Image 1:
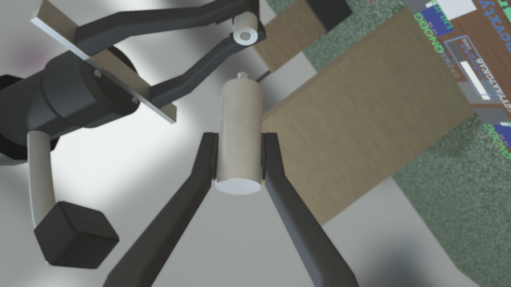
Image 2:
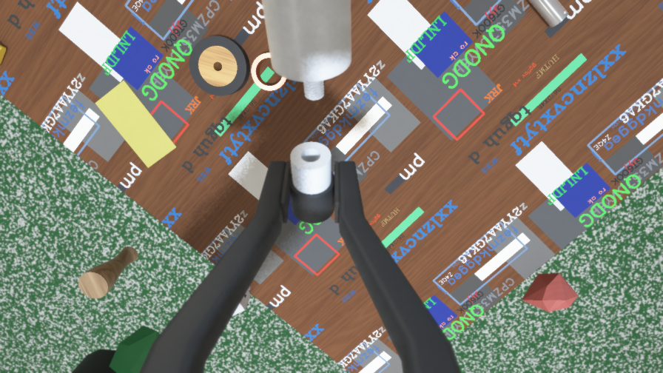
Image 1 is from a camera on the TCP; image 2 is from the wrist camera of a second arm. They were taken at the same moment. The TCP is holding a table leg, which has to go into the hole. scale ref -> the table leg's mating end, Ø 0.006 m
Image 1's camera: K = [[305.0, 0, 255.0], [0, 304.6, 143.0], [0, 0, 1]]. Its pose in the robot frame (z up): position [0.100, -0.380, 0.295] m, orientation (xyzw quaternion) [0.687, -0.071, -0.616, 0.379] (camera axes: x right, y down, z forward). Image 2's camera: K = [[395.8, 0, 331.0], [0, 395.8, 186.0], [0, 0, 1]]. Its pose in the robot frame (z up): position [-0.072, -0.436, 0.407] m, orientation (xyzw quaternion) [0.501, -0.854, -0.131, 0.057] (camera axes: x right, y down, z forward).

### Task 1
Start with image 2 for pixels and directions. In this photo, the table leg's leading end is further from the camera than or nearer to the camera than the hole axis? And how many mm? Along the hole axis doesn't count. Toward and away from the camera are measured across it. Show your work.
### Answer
Image 2: tip at [314, 94], hole at [310, 155]
Image 1: tip at [242, 75], hole at [245, 36]
Let g be the gap along the axis, d the offset away from image 2's camera, and s the offset to the right in image 2
s ≈ 2.1 mm
In image 2 it looks 18.2 mm out along the axis: 0.73 g + 0.68 d - 0.01 s = 18.2
In image 1 it looks 21.3 mm out along the axis: 0.69 g - 0.36 d + 0.62 s = 21.3
Solving: g = 27.5 mm, d = -2.8 mm
Final answer: Nearer, 2.8 mm
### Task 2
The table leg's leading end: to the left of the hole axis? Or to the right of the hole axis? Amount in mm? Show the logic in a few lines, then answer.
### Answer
Tip at [314, 94], hole at [310, 155]
Gap along the axis ≈ 27.4 mm
Pushed straight in, it lands at [316, 160]
Its miss has a component of 6.0 px to the right
Scale that way ≈ 2.81 px/mm
Offset = 6.0 / 2.81 = 2.1 mm
Final answer: Right, 2.1 mm
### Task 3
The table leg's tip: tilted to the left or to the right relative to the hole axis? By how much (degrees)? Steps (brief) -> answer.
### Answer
Tip at [314, 94]
20 mm back along its center line: [309, 31]
If it were straight, that would be at [312, 31]
The difference has a component of 2.9 px to the left
At about 3.77 px/mm, that's 2.9 / 3.77 = 0.8 mm
Its tail end leans asin(0.8 / 20) = 2° that way, so its tip points to the right
Final answer: Right, 2 deg
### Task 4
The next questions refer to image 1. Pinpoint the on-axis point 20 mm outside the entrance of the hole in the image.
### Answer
[245, 61]
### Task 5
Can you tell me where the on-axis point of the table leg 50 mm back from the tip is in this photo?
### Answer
[239, 152]
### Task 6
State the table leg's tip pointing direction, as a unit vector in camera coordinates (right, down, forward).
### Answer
[0.01, -0.88, 0.48]
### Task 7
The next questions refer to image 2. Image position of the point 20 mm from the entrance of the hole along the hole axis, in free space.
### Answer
[308, 109]
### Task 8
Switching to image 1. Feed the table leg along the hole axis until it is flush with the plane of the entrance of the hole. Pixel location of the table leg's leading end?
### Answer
[243, 40]
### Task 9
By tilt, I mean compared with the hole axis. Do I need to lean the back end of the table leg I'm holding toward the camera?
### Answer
No.
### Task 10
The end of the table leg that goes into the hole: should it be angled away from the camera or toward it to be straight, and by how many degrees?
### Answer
Toward the camera, 2°
